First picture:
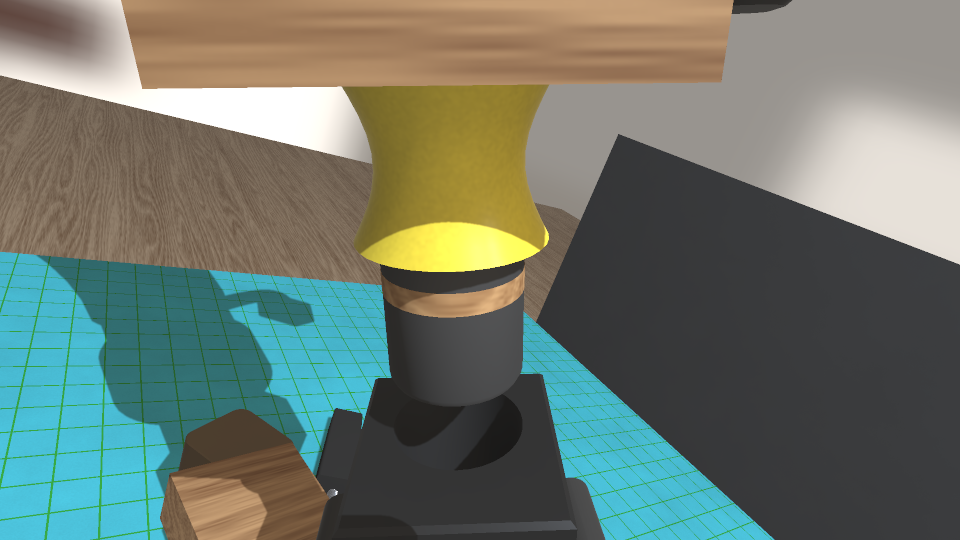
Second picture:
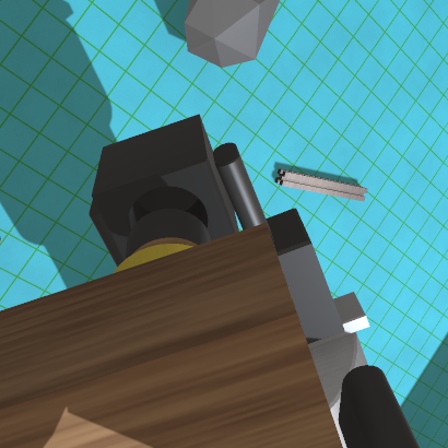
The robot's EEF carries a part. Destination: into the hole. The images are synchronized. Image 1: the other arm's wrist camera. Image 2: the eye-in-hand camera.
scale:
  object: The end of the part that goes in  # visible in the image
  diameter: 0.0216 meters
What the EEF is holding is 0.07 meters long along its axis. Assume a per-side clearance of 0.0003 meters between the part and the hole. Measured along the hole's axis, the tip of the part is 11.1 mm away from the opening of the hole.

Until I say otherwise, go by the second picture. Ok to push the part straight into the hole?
Yes. It's lined up and straight, so slide it straight in.
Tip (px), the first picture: [456, 367]
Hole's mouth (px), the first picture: [458, 422]
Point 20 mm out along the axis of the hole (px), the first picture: [454, 320]
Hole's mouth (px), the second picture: [168, 222]
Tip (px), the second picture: [168, 243]
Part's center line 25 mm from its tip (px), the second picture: [170, 303]
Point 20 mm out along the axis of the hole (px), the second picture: [169, 263]
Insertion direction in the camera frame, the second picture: [-0.09, -0.39, 0.92]
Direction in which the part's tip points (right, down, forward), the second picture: [-0.09, -0.38, 0.92]
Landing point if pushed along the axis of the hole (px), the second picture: [168, 221]
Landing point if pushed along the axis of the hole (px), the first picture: [458, 422]
